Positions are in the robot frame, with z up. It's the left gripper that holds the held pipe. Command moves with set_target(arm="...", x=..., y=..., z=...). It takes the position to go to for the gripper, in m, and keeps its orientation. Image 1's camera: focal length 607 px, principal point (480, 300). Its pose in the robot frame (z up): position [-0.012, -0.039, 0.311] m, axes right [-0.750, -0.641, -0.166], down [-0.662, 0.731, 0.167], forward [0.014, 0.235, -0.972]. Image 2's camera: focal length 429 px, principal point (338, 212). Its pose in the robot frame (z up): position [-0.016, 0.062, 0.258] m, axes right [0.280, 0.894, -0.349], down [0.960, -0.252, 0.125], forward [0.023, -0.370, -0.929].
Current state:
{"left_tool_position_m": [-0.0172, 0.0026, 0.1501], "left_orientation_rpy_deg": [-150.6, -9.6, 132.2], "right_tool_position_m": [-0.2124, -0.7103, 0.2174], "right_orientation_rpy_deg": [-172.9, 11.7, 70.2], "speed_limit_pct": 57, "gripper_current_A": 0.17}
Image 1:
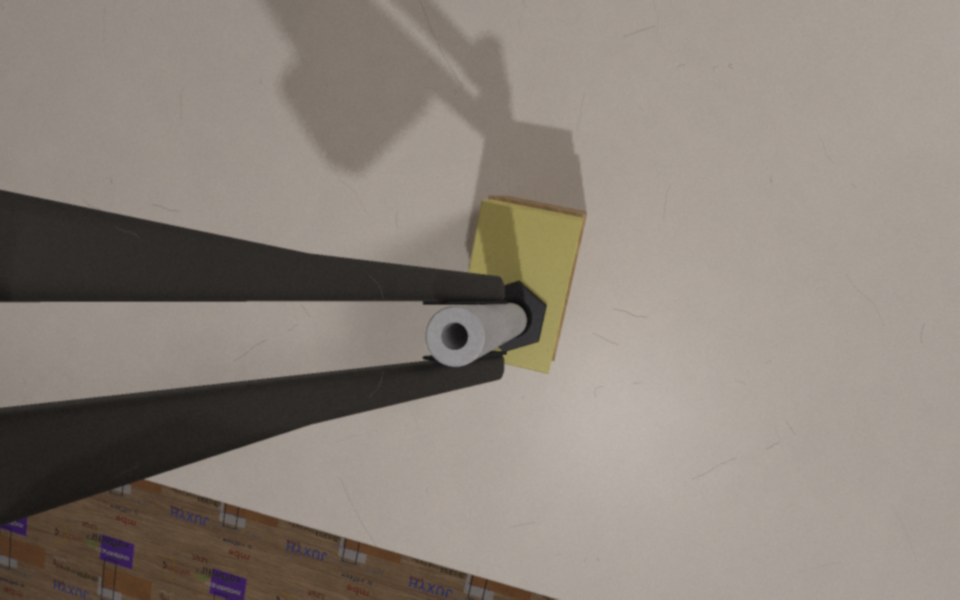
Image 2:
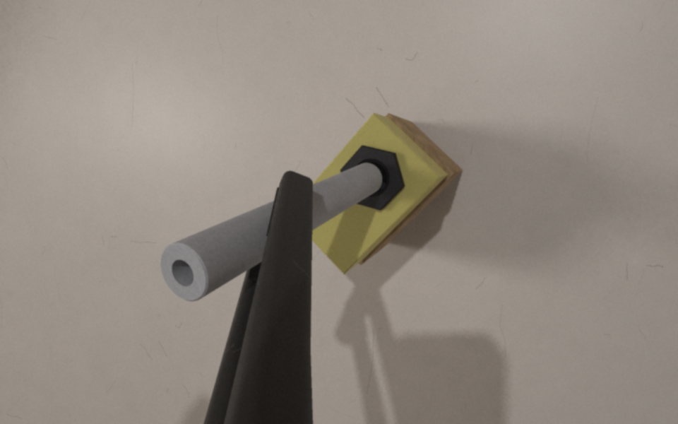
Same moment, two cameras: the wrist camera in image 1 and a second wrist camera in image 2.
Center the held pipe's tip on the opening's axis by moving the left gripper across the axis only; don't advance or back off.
set_target(arm="left", x=-0.0172, y=0.0025, z=0.1501)
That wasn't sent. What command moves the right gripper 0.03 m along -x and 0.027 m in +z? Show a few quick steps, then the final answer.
Now at [-0.2124, -0.7103, 0.2174]
Move by [-0.0300, 0.0000, 0.0270]
x: -0.2124 - 0.0300 = -0.2424
y: -0.7103 + 0.0000 = -0.7103
z: 0.2174 + 0.0270 = 0.2444
So: set_target(arm="right", x=-0.2424, y=-0.7103, z=0.2444)
